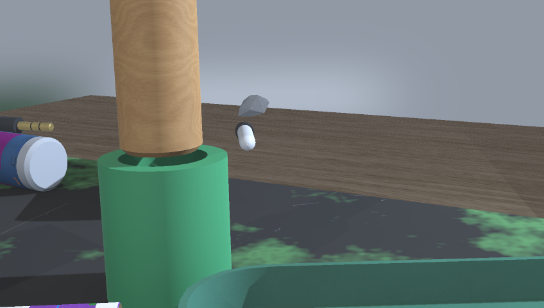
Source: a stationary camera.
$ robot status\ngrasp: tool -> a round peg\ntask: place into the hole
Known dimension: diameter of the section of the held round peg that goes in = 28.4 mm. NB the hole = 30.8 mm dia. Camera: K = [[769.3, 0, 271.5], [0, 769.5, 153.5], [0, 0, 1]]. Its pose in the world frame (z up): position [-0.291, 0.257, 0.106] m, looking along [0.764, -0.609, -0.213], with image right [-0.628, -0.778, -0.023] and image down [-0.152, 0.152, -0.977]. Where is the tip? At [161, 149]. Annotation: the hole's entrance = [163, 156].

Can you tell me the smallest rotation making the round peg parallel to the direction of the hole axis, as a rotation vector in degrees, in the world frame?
[0, 0, 0]

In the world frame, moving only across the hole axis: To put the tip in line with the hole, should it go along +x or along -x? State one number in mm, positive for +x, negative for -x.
-1

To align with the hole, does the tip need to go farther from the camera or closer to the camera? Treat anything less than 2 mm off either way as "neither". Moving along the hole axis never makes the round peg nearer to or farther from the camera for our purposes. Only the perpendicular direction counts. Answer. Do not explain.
neither

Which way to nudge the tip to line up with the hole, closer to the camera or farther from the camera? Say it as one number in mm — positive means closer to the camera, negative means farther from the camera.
+1

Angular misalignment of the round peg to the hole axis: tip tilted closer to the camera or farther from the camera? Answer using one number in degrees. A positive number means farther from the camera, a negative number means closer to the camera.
0

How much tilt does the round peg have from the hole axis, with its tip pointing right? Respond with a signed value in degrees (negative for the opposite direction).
0

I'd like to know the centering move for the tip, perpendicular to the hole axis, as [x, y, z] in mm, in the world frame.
[-0.8, 0.1, 0.0]

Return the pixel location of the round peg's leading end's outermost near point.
[162, 157]

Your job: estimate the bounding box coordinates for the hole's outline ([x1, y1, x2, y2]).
[117, 147, 207, 166]

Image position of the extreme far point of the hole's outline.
[162, 147]

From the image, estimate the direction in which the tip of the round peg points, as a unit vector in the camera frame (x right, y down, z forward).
[0.02, 0.98, 0.21]

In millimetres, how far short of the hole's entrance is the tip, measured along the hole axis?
2 mm

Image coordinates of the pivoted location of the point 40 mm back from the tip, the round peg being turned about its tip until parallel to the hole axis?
[155, 32]

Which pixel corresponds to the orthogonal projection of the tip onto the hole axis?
[162, 150]

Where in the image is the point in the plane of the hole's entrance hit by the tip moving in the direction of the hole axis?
[162, 156]
